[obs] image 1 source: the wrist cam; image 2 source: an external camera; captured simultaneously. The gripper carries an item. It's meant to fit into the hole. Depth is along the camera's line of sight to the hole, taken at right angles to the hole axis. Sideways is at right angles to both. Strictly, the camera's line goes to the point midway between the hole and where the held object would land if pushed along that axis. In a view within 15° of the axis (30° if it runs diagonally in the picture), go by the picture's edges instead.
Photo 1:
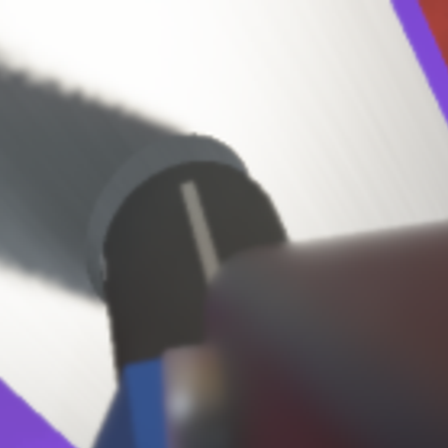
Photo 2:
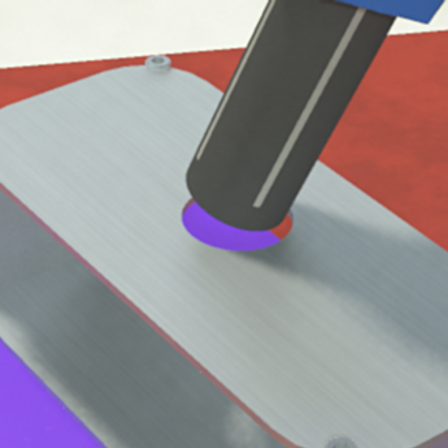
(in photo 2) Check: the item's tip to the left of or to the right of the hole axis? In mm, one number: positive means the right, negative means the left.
0

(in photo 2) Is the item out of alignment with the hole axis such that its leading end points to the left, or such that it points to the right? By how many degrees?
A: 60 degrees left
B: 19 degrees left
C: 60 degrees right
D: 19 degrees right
B

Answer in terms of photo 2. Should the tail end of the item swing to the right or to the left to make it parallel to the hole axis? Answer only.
Left

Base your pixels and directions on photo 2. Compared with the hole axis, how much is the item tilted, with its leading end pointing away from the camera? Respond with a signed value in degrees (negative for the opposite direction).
+4

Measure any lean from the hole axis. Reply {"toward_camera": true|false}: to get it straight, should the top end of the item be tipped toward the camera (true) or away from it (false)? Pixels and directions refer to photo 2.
{"toward_camera": false}

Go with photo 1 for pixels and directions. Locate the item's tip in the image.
(192, 259)

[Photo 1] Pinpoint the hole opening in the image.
(171, 233)

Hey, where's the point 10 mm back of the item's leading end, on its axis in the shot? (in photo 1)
(201, 294)

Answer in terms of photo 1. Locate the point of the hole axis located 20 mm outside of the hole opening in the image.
(244, 307)

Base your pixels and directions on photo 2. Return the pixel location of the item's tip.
(236, 192)

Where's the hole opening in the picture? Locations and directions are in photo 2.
(237, 217)

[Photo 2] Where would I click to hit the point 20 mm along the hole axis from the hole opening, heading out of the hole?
(242, 133)

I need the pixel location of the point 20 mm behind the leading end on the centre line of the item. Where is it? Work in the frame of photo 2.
(275, 117)

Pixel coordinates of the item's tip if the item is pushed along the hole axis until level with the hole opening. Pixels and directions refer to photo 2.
(235, 214)

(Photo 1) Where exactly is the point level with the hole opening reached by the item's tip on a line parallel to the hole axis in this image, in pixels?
(173, 240)

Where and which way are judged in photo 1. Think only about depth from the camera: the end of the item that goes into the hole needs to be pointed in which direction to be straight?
Toward the camera

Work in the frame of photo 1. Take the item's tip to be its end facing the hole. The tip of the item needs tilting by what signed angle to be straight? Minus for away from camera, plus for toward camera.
+16°

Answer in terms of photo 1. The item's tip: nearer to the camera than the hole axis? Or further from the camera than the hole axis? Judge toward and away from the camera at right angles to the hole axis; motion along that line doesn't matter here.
Further
